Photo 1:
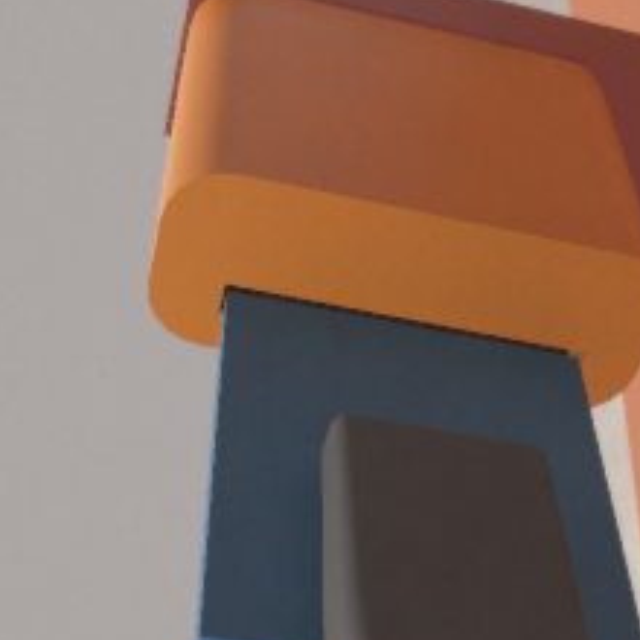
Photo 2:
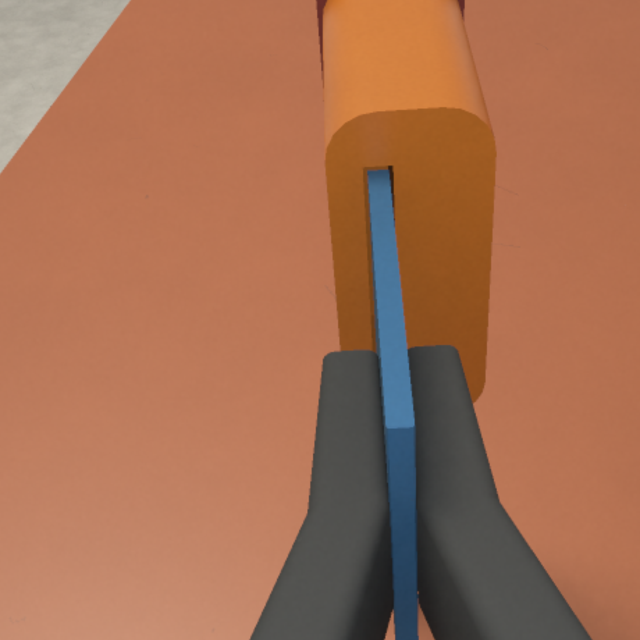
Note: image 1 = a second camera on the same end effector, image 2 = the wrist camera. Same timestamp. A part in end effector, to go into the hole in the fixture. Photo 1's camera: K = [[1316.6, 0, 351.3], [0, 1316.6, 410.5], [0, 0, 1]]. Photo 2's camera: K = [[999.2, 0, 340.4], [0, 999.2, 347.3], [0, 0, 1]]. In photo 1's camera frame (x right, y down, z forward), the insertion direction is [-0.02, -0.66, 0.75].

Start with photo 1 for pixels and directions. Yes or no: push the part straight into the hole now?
Yes. It's lined up and straight, so push it straight in.
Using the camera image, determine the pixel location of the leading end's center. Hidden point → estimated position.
x=403, y=333
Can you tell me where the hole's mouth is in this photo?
x=405, y=333
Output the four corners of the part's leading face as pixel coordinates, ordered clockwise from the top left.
x=227, y=289, x=578, y=356, x=569, y=375, x=222, y=310
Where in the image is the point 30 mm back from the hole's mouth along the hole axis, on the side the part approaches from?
x=421, y=513
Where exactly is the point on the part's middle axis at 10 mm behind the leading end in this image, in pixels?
x=408, y=388
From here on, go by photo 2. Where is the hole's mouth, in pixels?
x=383, y=288
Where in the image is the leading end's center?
x=383, y=288
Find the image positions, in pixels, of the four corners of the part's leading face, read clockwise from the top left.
x=367, y=169, x=388, y=168, x=396, y=386, x=378, y=387
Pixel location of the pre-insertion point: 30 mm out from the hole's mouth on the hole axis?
x=394, y=425
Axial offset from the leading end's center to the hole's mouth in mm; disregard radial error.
0.2 mm
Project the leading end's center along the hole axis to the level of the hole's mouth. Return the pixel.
x=382, y=287
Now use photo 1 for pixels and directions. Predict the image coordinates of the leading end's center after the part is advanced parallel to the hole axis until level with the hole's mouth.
x=403, y=333
